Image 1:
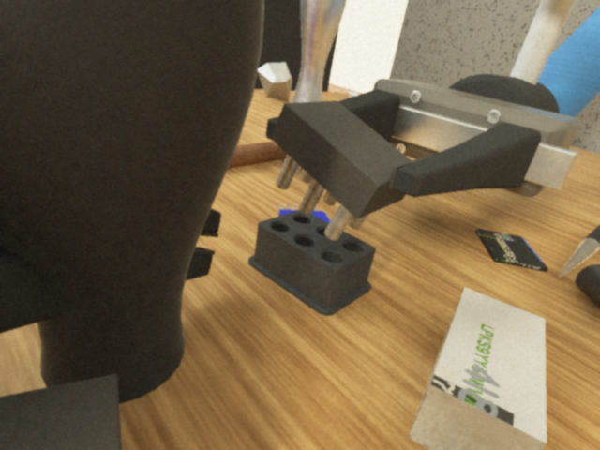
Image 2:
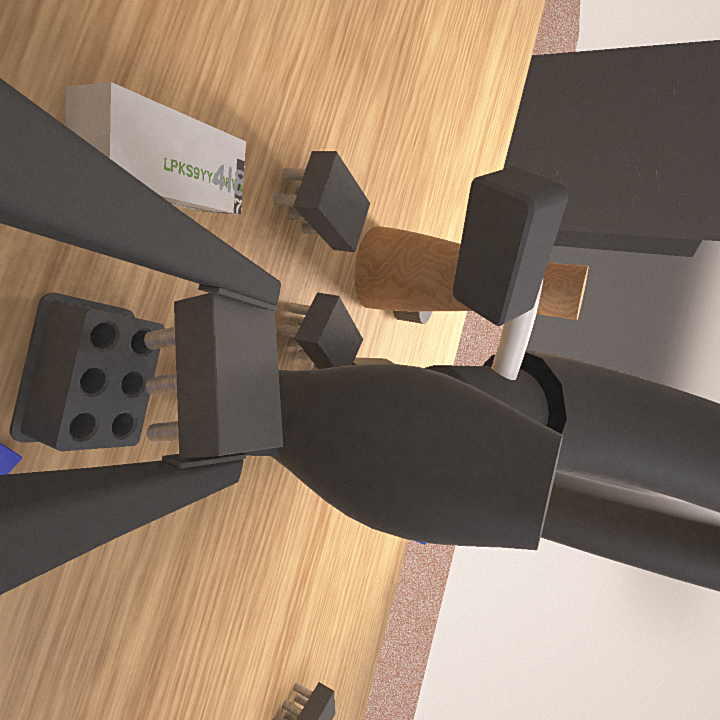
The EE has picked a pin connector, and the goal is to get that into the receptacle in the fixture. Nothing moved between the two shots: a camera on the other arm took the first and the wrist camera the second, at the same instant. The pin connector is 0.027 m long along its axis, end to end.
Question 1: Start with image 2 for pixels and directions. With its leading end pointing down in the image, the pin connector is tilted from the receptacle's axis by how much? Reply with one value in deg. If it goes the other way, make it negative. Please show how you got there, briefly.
Leading end at (170, 387)
20 mm back along its center line: (229, 378)
If it were straight, that would be at (227, 404)
The difference has a component of 25.4 px up in the image
At about 4.0 px/mm, that's 25.4 / 4.0 = 6.4 mm
Its tail end leans asin(6.4 / 20) = 19° that way, so its leading end points down in the image
Answer: 19
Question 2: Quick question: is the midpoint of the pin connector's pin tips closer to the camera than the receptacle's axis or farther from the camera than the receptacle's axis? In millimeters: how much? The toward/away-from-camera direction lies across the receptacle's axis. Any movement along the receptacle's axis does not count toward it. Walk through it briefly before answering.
Image 2: leading end at (170, 387), receptacle at (115, 382)
Image 1: leading end at (317, 205), receptacle at (316, 235)
Let g be the gap along the axis, d the offset away from image 2's camera, and s the offset downward in image 2
s ≈ -3.3 mm
In image 2 it looks 13.0 mm out along the axis: 0.63 g + 0.78 d + 0.01 s = 13.0
In image 1 it looks 9.9 mm out along the axis: 0.89 g - 0.32 d + 0.33 s = 9.9
Solving: g = 14.2 mm, d = 5.2 mm
Answer: farther, 5.2 mm
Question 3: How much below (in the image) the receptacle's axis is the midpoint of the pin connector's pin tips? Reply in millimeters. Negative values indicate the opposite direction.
-3.3
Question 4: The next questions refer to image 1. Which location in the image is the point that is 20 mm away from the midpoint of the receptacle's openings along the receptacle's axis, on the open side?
(326, 183)
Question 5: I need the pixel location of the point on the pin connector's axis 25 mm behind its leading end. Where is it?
(352, 141)
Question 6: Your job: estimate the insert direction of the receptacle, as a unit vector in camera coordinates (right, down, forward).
[-0.15, 0.88, 0.44]
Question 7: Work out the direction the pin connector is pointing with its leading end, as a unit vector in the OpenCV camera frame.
[-0.38, 0.70, 0.60]
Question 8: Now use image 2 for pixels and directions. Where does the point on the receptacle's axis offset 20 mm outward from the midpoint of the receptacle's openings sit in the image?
(167, 399)
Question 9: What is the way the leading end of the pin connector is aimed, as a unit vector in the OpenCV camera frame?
[-0.91, 0.13, 0.40]
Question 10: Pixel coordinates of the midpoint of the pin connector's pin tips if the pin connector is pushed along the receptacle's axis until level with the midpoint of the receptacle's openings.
(135, 376)
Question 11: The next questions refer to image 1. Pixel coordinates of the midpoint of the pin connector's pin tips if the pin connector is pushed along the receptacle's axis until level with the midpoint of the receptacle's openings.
(310, 242)
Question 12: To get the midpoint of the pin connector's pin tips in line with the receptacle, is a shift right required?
yes
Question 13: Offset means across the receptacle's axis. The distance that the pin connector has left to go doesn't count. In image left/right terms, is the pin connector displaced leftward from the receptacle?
Yes
